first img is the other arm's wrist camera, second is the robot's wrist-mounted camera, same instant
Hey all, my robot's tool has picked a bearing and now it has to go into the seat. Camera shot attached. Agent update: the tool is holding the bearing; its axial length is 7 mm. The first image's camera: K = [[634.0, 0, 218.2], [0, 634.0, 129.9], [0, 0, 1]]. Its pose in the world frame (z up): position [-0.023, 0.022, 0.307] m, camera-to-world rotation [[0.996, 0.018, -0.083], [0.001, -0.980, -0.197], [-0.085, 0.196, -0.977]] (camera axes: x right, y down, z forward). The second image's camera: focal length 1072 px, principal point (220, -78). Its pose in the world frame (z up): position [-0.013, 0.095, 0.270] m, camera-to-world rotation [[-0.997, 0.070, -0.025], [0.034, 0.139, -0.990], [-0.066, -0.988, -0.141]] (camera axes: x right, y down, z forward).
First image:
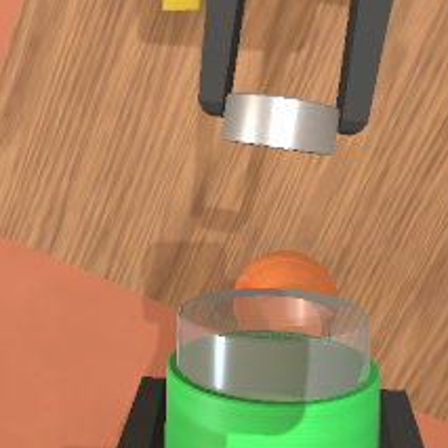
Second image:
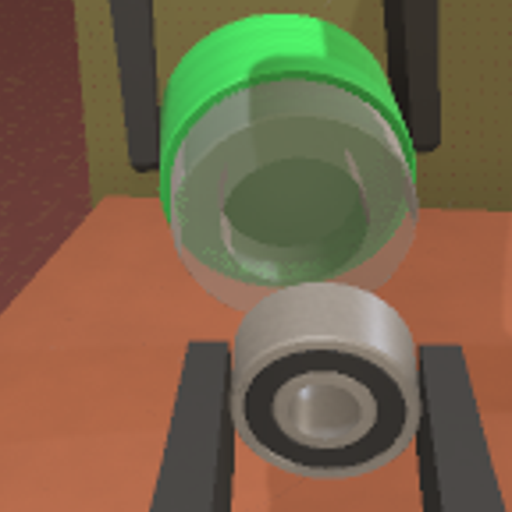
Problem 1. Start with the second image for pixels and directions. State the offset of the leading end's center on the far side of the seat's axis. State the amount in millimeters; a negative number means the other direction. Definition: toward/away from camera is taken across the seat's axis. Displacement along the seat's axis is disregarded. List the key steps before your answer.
The second image: leading end at (323, 353), seat at (295, 221)
The first image: leading end at (276, 147), seat at (272, 310)
Let g be the gap along the axis, d the offset away from the second image's camera, and s the offset to the right in the second image
s ≈ 0.3 mm
In the second image it looks 12.4 mm out along the axis: 0.59 g + 0.81 d = 12.4
In the first image it looks 23.4 mm out along the axis: 0.97 g + 0.26 d - 0.03 s = 23.4
Solving: g = 24.9 mm, d = -2.8 mm
Answer: -2.8

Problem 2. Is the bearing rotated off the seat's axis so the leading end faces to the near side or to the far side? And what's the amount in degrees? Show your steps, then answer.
Leading end at (323, 353)
10 mm back along its center line: (325, 440)
If it were straight, that would be at (339, 436)
The difference has a component of 1.4 px to the far side
At about 8.84 px/mm, that's 1.4 / 8.84 = 0.2 mm
Its back end leans asin(0.2 / 10) = 1° that way, so its leading end points to the near side
Answer: 1° to the near side

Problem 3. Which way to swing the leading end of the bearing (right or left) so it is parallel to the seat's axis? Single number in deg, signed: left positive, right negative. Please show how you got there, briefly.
Leading end at (323, 353)
10 mm back along its center line: (325, 440)
If it were straight, that would be at (339, 436)
The difference has a component of 14.7 px left
At about 11.59 px/mm, that's 14.7 / 11.59 = 1.3 mm
Its back end leans asin(1.3 / 10) = 7° that way, so its leading end points right
Answer: 7
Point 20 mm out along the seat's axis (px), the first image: (275, 180)
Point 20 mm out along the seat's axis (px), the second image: (318, 341)
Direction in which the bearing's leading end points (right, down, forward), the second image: [0.07, -0.38, 0.92]
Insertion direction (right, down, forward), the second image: [-0.05, -0.34, 0.94]
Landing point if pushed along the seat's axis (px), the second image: (293, 199)
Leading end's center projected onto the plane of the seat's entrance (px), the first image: (273, 315)
